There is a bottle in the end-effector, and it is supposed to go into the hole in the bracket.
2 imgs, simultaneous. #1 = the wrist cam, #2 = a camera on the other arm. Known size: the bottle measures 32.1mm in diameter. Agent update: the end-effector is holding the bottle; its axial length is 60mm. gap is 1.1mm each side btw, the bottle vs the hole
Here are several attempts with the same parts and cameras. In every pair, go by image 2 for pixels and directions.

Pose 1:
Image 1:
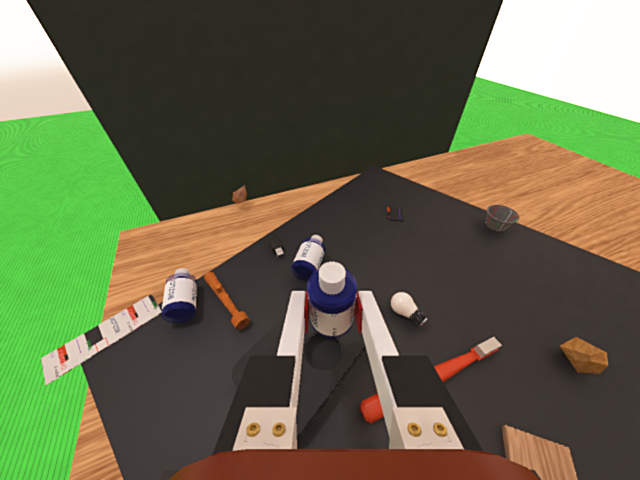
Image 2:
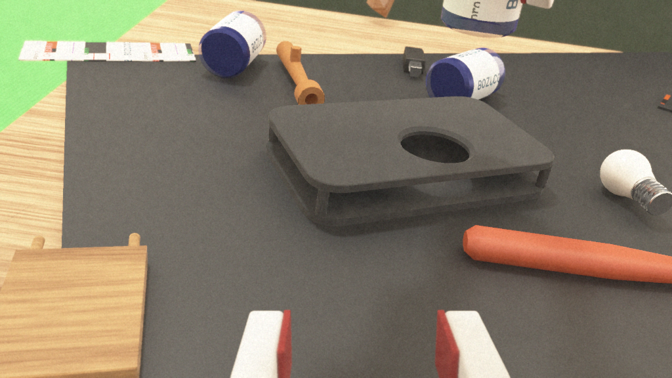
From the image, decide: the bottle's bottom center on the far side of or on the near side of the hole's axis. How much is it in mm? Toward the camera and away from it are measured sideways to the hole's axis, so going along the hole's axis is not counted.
2.3 mm to the near side
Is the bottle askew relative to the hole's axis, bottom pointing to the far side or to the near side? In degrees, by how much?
0.6° to the far side
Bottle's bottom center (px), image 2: (477, 27)
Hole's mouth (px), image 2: (436, 143)

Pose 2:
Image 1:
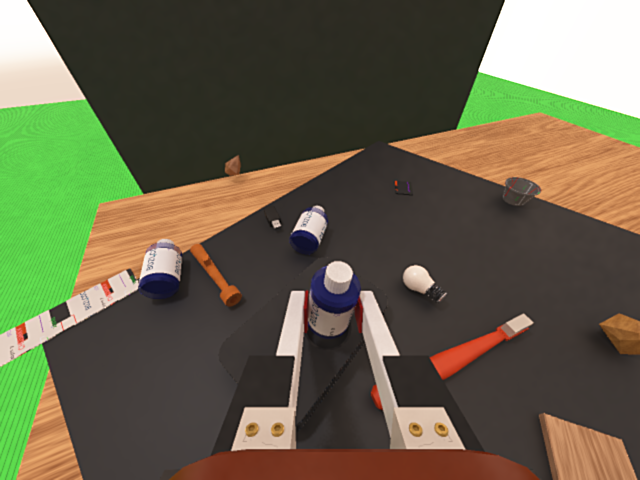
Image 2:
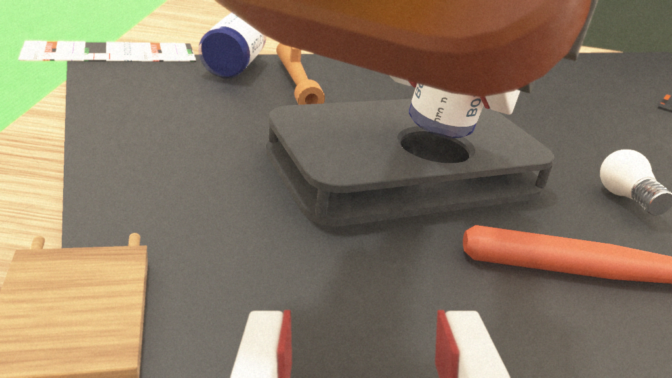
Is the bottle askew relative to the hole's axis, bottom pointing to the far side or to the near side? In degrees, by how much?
0.8° to the far side
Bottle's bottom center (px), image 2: (440, 122)
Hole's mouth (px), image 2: (436, 143)
